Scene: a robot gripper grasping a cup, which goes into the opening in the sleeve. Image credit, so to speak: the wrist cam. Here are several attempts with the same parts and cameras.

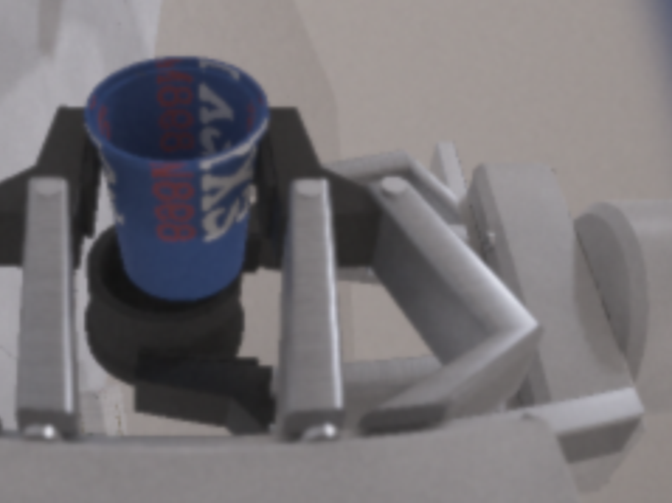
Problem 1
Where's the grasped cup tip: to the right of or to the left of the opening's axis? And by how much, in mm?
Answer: 4 mm right

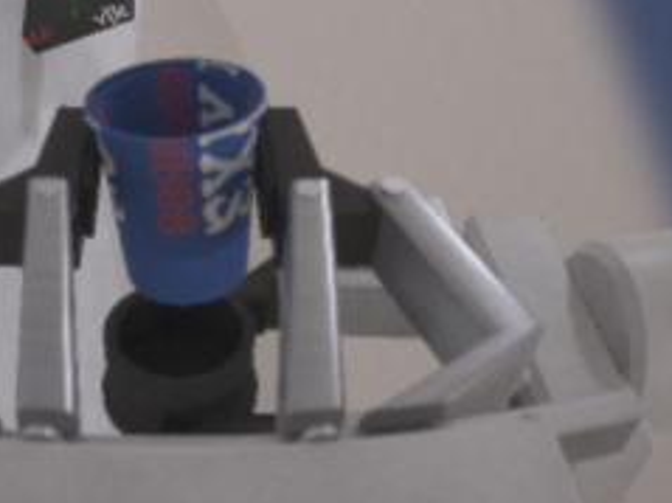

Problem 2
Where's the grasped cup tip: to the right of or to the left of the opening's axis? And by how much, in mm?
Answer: 2 mm right

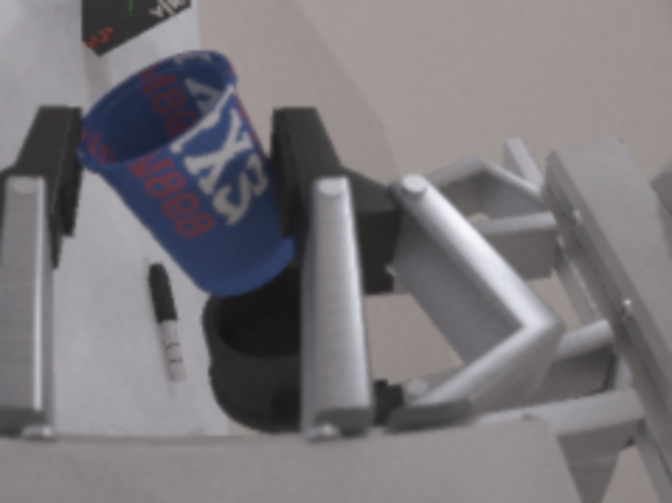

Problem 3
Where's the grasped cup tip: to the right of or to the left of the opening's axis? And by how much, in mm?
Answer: 5 mm left
